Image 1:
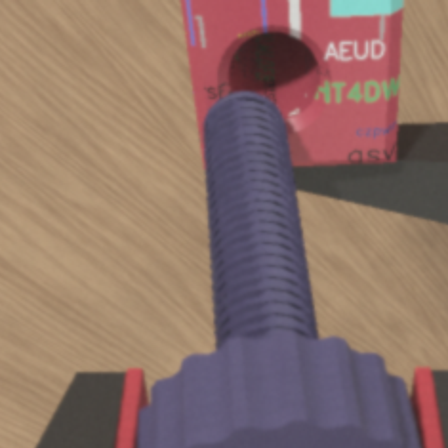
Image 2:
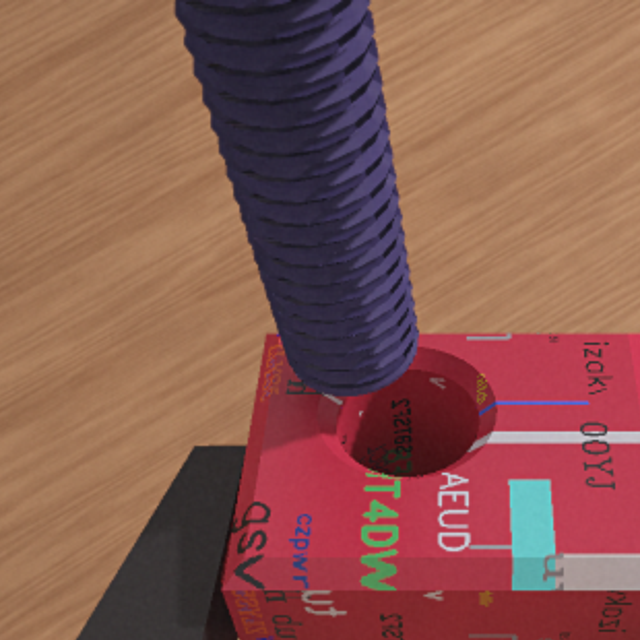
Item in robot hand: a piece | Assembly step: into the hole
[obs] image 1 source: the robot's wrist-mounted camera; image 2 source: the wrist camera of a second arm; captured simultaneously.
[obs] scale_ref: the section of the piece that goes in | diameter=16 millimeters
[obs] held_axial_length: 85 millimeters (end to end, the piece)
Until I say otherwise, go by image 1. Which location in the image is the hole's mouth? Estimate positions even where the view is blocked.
(274, 83)
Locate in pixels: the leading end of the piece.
(244, 128)
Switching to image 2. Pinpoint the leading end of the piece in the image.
(353, 348)
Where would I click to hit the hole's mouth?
(407, 409)
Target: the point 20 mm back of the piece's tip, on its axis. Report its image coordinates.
(322, 215)
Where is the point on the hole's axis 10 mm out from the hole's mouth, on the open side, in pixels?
(403, 347)
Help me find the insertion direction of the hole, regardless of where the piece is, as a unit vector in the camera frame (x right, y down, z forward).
[0.00, 0.61, 0.79]
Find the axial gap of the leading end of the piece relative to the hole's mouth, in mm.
4
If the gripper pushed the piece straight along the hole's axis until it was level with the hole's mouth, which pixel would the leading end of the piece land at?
(356, 372)
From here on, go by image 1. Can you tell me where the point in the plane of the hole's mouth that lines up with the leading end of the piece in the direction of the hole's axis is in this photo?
(244, 116)
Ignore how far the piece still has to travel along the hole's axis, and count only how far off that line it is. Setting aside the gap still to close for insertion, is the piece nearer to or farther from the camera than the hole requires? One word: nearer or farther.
farther
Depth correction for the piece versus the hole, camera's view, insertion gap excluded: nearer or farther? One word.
nearer
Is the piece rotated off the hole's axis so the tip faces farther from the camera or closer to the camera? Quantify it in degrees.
3 deg closer
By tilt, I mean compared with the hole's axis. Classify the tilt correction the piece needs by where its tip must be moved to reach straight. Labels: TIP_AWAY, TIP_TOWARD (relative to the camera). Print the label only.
TIP_AWAY
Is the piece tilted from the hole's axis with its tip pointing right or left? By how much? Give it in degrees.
5 deg left
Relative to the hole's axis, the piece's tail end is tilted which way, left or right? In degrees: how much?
5 deg right
